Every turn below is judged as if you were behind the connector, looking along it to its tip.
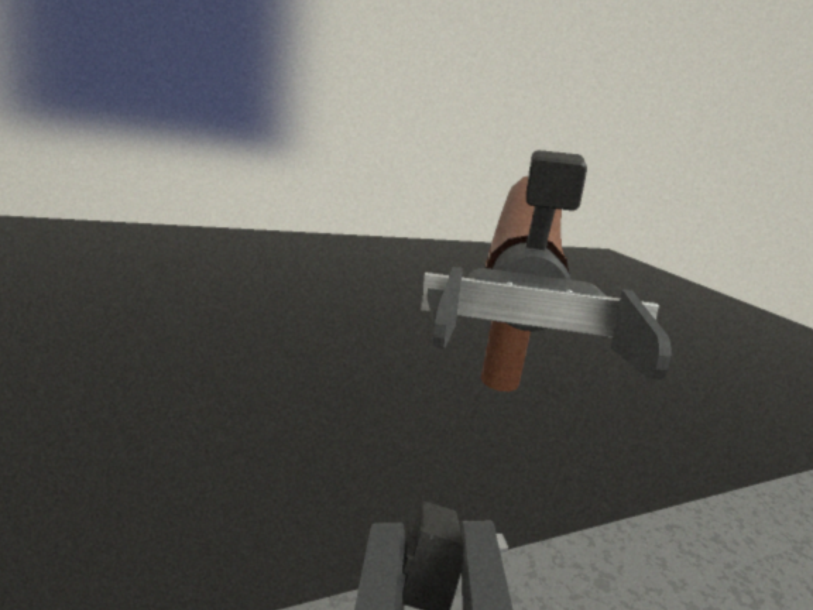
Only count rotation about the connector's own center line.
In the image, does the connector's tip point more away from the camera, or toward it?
Away

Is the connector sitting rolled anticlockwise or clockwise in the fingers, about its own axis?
Clockwise
